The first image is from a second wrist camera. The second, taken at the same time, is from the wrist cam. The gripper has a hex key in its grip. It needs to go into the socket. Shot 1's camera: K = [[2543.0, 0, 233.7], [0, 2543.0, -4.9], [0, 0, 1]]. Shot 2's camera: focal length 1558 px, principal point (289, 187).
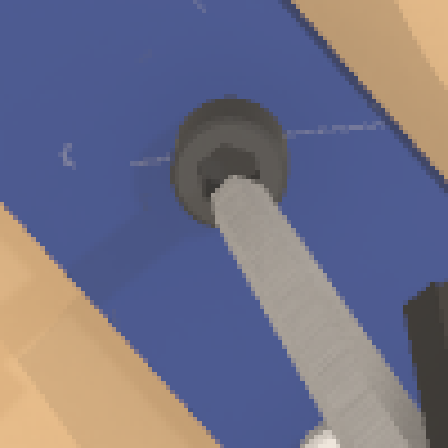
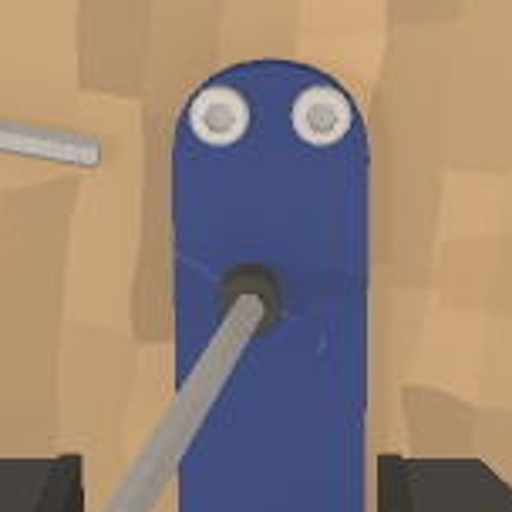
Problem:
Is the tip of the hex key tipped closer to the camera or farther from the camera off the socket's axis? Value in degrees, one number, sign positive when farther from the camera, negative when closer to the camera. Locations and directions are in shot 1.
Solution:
+6
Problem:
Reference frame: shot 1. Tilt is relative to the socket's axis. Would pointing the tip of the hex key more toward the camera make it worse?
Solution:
No
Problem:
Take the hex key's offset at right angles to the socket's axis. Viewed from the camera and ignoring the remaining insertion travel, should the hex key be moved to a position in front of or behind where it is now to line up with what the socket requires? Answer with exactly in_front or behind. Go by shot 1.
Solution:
in_front
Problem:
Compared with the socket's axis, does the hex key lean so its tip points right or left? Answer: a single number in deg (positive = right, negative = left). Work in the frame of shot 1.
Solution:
-8
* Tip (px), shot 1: (238, 203)
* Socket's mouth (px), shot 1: (229, 176)
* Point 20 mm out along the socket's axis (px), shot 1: (221, 280)
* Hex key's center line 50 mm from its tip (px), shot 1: (383, 435)
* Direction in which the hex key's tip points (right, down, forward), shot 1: [-0.12, -0.11, 0.99]
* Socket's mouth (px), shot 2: (249, 307)
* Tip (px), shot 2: (249, 308)
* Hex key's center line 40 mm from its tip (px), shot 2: (161, 454)
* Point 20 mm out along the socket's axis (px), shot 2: (246, 373)
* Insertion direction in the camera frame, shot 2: [-0.01, -0.26, 0.97]
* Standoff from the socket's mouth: 3 mm
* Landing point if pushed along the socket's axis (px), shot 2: (249, 299)
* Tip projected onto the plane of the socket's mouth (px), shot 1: (239, 188)
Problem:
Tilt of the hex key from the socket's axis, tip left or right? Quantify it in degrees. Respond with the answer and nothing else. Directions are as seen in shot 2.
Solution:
Right, 10°
